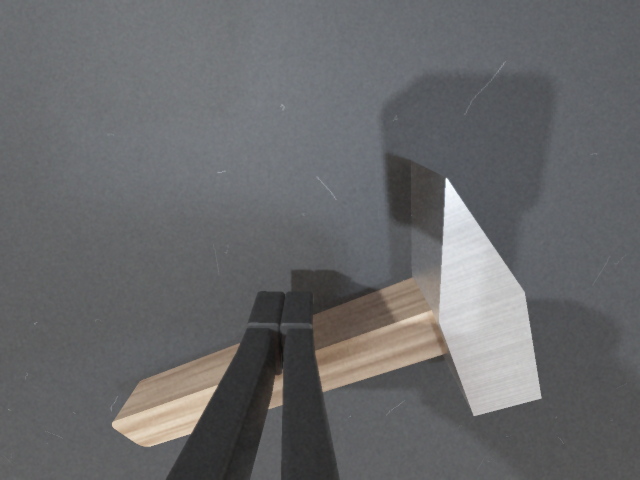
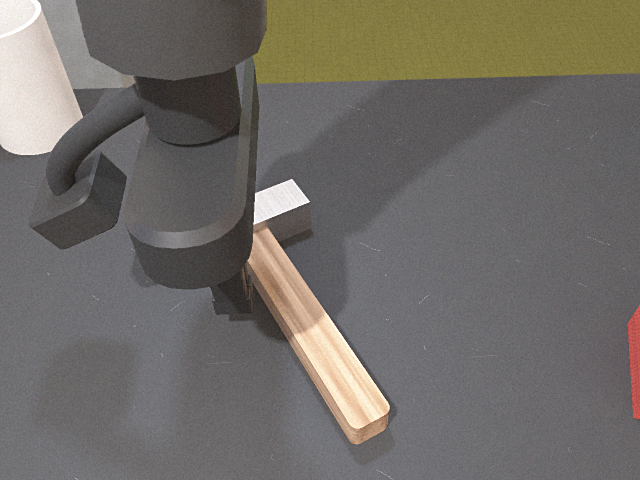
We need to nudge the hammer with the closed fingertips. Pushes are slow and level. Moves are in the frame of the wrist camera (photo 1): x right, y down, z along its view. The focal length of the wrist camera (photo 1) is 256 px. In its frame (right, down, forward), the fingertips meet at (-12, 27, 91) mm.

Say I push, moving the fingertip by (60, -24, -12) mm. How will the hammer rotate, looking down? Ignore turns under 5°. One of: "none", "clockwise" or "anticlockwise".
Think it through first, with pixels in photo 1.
The push goes from (286, 316) to (475, 248).
In photo 1, it goes mostly right.
The center of mass is at (448, 320). Projected to the push's height, it's at (457, 334).
The push's line passes above the center of mass.
Pushing right, above the center of mass, turns it clockwise.
Answer: clockwise
